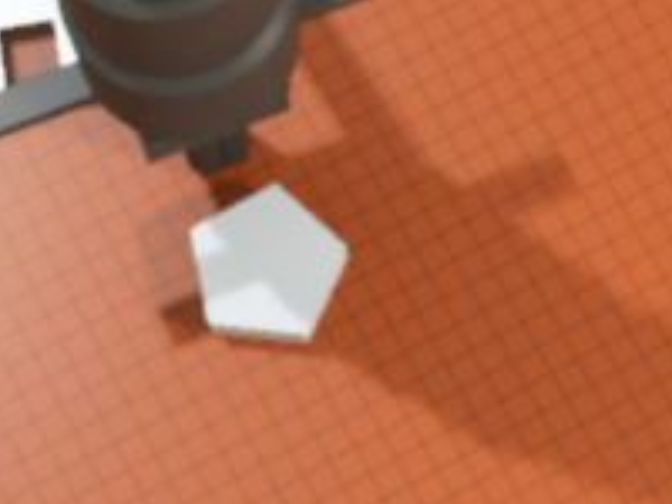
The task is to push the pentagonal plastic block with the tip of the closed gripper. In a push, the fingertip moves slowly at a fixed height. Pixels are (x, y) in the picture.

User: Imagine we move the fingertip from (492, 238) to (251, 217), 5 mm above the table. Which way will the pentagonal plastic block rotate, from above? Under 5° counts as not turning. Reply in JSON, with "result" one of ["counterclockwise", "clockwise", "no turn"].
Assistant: {"result": "counterclockwise"}
